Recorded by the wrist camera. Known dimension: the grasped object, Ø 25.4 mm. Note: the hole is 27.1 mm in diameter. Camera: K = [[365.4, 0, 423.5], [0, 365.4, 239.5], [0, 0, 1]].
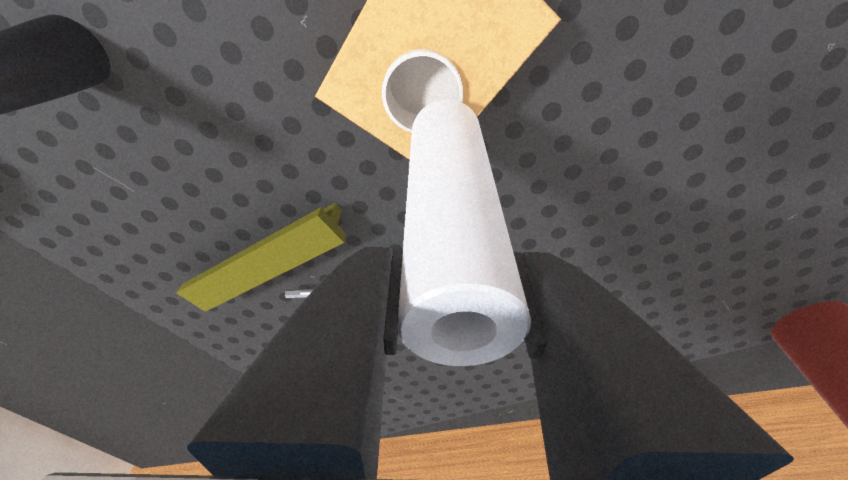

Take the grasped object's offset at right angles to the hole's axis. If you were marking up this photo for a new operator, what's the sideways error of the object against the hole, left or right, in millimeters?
Right, 8.1 mm
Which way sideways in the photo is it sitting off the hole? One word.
right
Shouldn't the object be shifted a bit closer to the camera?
Yes
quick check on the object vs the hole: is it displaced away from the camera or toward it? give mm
away from the camera, 12.3 mm
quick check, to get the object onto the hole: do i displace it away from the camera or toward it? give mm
toward the camera, 12.3 mm
